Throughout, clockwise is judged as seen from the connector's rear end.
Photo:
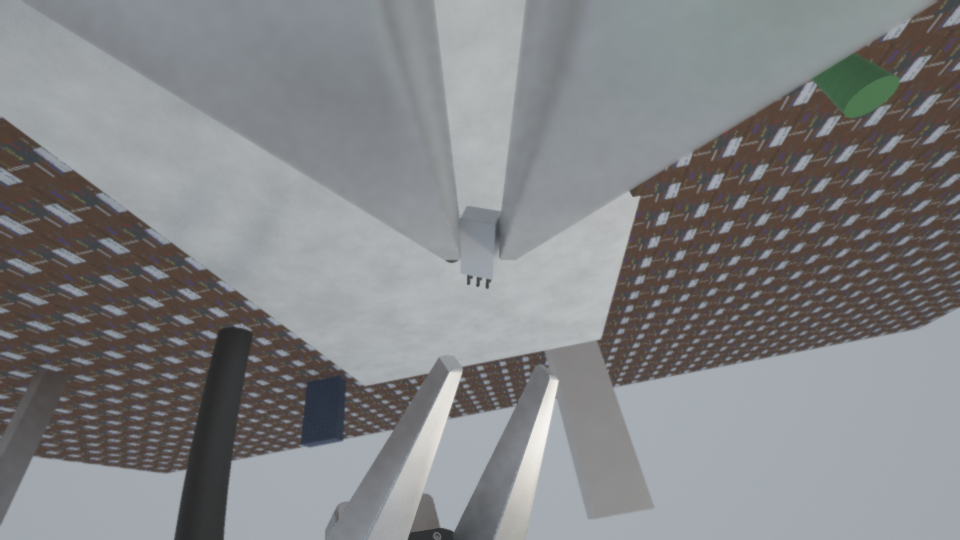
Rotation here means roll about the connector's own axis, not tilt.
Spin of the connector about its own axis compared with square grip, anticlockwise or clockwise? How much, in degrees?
15° clockwise
